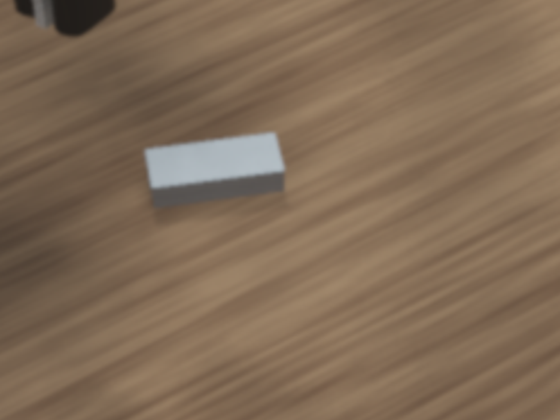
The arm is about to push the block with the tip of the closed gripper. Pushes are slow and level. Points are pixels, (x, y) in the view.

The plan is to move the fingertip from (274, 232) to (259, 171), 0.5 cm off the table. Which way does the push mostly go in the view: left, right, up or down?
up

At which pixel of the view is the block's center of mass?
(214, 170)

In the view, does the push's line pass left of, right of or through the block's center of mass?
Right of it

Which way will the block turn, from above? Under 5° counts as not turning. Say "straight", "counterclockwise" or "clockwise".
counterclockwise
